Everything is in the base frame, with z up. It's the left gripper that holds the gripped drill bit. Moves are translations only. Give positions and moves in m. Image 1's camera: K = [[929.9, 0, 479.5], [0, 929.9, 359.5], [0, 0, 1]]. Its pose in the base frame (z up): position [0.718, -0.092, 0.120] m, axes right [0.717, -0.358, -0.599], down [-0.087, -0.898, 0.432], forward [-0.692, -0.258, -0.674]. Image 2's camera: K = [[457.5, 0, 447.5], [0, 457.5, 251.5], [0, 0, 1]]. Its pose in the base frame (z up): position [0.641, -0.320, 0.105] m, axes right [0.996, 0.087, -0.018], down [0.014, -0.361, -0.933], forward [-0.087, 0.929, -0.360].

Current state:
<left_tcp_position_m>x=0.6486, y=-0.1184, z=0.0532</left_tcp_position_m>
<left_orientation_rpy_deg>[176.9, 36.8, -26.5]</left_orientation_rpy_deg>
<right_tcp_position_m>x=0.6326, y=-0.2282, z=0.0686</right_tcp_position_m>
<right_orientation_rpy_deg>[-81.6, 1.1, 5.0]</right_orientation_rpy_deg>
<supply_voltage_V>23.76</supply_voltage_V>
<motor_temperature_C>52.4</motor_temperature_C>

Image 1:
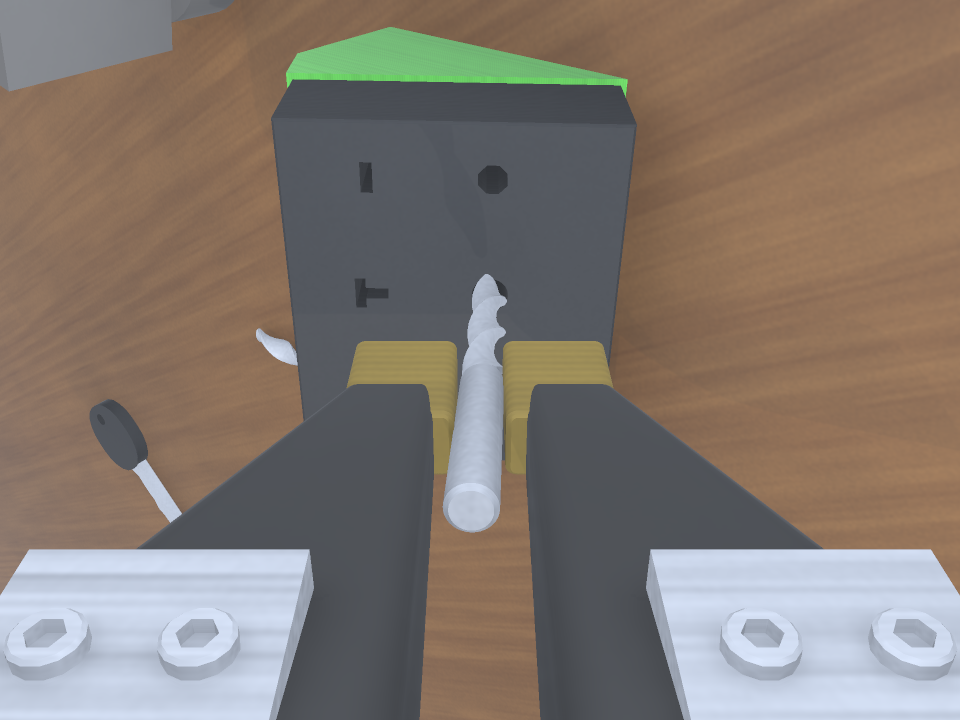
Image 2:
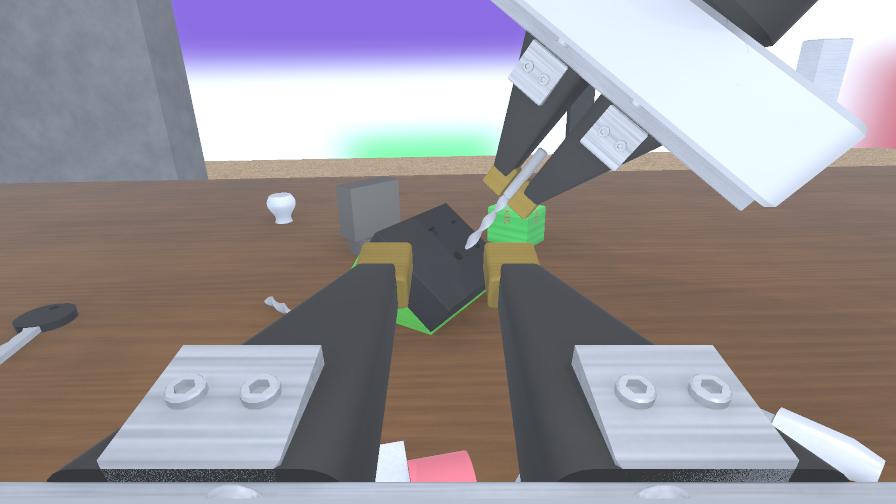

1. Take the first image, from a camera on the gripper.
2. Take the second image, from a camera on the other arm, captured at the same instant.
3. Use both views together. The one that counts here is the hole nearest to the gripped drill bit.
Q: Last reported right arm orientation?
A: [-81.6, 1.1, 5.0]

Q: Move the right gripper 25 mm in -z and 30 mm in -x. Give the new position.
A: x=0.6026, y=-0.2282, z=0.0436

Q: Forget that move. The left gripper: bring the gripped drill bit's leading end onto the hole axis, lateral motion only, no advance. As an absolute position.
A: x=0.6470, y=-0.1215, z=0.0532
